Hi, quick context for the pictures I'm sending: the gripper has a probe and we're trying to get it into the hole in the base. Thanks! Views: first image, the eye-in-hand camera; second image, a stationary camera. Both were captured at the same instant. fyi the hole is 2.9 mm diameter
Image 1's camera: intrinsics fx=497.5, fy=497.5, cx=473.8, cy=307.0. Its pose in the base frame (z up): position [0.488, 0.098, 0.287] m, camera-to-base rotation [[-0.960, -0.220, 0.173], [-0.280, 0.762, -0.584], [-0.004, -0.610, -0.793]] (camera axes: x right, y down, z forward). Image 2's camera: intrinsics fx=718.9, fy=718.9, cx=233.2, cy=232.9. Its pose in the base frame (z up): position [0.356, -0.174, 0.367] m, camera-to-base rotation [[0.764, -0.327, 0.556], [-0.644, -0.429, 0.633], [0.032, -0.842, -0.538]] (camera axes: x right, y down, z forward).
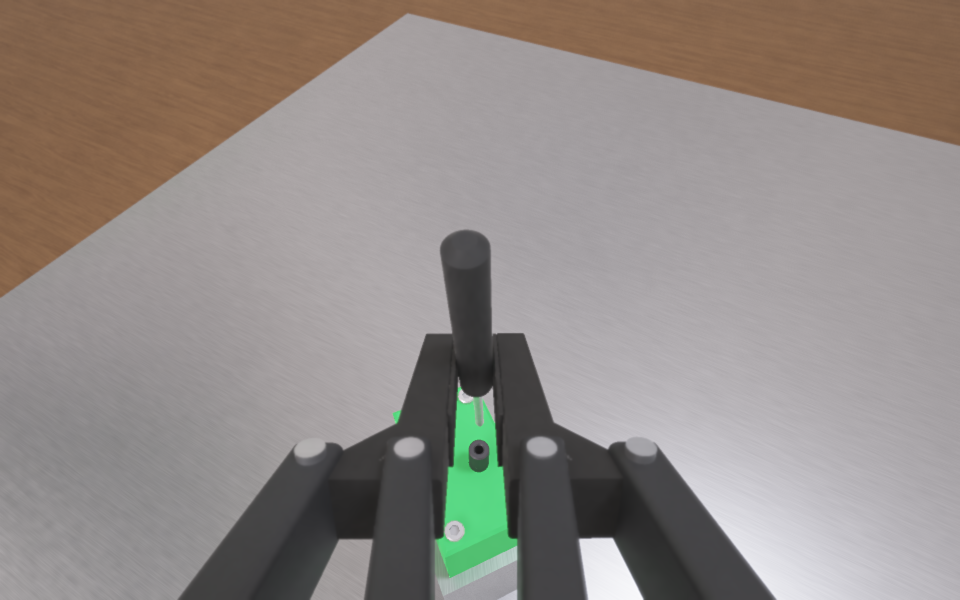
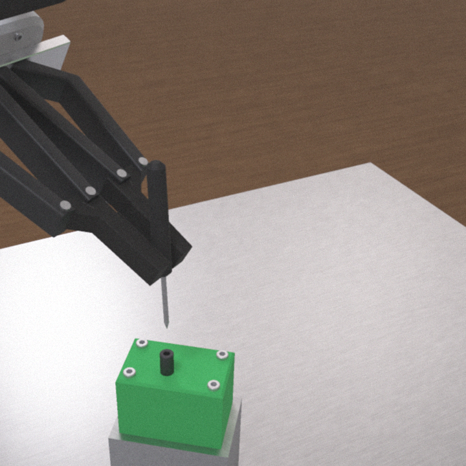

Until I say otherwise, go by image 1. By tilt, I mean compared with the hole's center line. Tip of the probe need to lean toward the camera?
Yes
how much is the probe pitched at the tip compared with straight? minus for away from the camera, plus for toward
-4°
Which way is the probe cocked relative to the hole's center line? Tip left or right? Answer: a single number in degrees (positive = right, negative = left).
2
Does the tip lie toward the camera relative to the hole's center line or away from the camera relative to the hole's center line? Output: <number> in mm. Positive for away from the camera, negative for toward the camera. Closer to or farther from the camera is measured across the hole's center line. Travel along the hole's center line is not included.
0.7
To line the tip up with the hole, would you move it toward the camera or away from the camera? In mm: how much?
0.7 mm toward
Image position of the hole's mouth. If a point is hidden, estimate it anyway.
(478, 449)
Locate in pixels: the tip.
(480, 426)
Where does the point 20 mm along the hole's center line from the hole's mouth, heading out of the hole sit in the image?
(479, 422)
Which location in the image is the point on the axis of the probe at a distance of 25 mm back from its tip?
(477, 392)
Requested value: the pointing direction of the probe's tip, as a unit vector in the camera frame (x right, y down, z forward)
[0.04, 0.55, 0.84]
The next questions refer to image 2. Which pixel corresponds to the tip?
(166, 328)
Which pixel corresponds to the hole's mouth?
(166, 353)
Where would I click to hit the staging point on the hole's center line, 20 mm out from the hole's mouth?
(165, 320)
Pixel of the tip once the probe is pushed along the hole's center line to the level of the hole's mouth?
(167, 354)
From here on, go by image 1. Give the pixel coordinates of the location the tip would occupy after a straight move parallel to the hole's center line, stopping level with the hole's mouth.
(479, 446)
